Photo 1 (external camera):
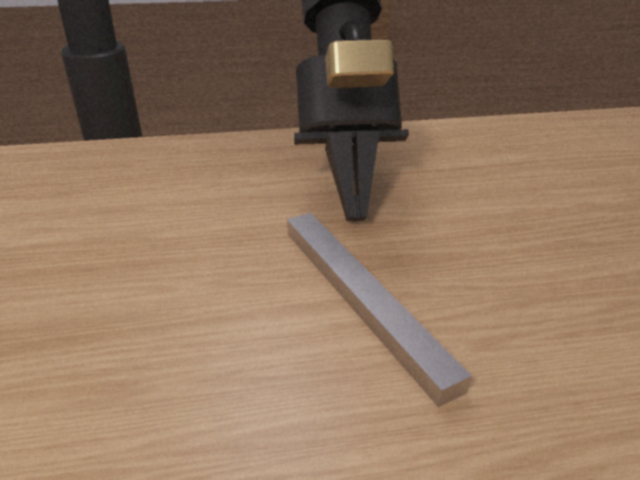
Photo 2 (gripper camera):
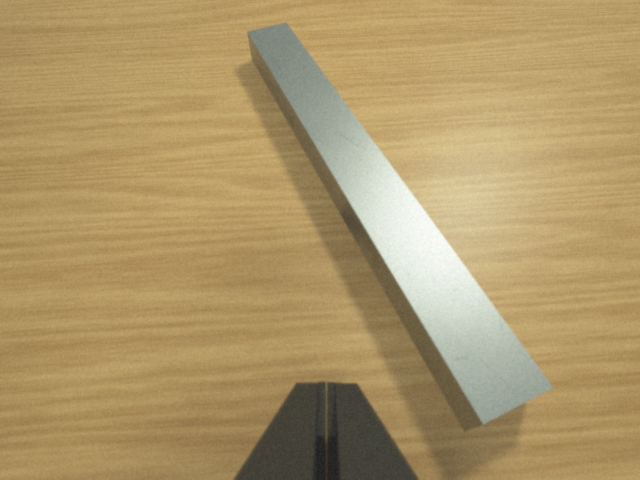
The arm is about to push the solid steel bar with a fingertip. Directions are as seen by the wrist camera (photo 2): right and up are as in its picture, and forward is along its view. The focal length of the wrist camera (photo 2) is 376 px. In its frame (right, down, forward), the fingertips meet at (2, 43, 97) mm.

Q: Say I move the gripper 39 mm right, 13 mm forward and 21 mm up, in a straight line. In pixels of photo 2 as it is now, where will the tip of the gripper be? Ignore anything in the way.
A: (461, 313)

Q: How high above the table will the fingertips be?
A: 9 mm

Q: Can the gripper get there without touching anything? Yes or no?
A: No

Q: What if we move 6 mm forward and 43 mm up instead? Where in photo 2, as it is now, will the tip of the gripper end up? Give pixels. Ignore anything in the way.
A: (326, 238)

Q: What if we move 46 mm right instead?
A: (504, 406)

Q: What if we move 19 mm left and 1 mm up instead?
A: (251, 400)
